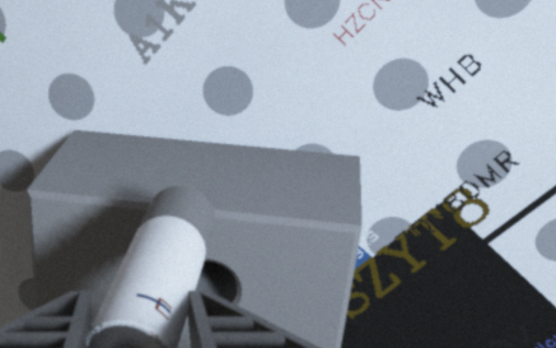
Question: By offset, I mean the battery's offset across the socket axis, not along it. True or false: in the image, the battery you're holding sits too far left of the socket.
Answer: True
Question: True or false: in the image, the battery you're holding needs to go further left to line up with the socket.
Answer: False
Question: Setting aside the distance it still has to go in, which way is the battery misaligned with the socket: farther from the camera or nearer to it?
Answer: Nearer
